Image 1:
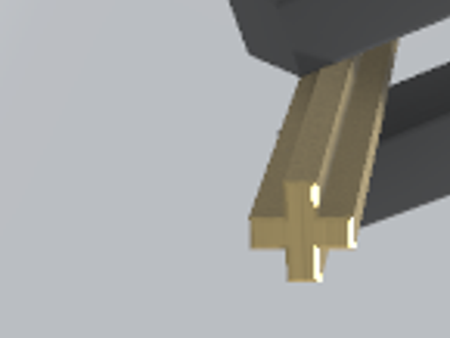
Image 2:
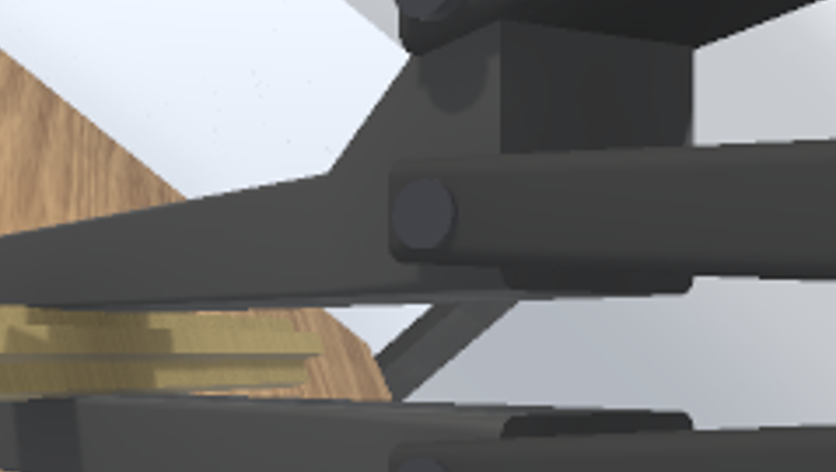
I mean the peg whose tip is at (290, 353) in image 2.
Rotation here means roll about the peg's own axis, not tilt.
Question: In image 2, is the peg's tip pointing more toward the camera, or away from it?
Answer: Away

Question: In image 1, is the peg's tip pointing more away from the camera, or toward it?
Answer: Toward

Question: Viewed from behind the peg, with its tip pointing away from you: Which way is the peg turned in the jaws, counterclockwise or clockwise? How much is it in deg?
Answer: 18 deg counterclockwise

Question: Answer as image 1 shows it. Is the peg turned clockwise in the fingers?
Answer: Yes

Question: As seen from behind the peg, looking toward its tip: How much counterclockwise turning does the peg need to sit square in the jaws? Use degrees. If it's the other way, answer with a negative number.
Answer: -18
